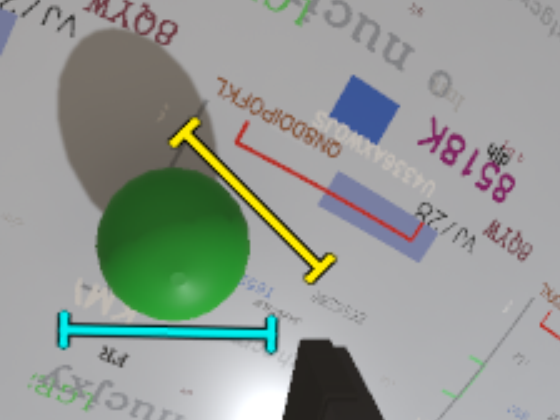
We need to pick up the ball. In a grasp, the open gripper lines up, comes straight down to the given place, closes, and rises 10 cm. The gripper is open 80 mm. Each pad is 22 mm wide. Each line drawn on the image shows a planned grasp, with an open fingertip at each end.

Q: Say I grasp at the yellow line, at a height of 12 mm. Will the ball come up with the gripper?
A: No.
